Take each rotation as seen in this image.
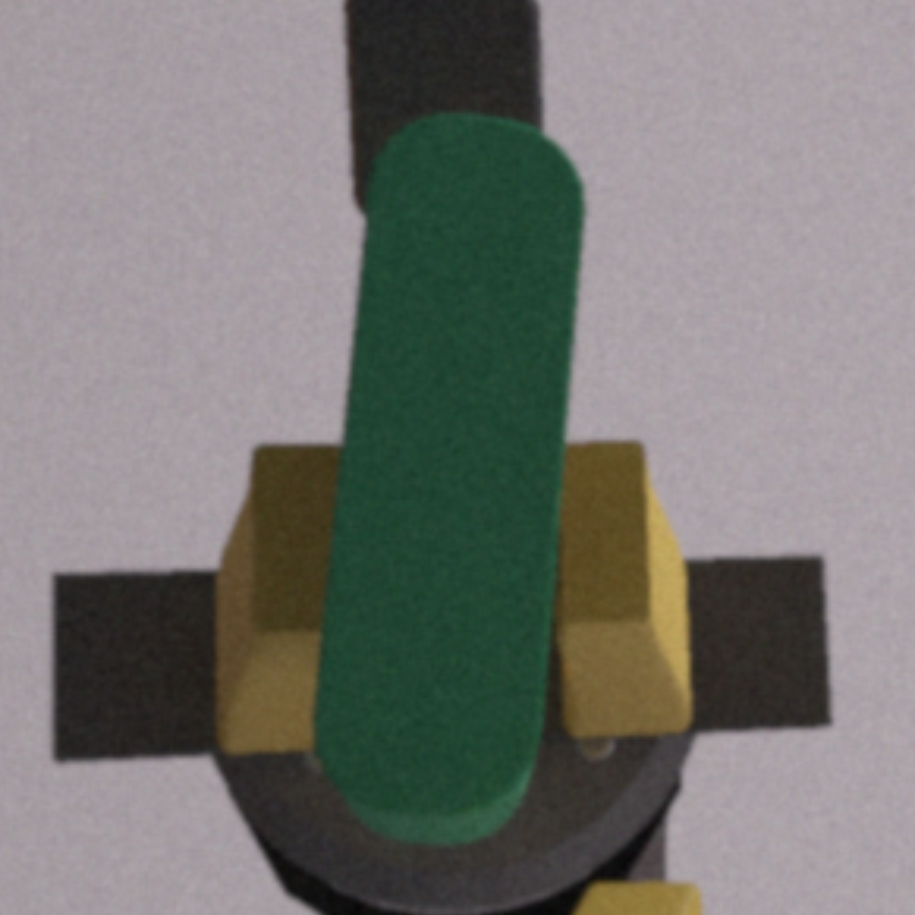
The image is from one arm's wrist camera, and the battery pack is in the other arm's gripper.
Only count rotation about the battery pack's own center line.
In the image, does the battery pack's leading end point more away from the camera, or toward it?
toward

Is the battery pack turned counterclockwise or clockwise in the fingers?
clockwise
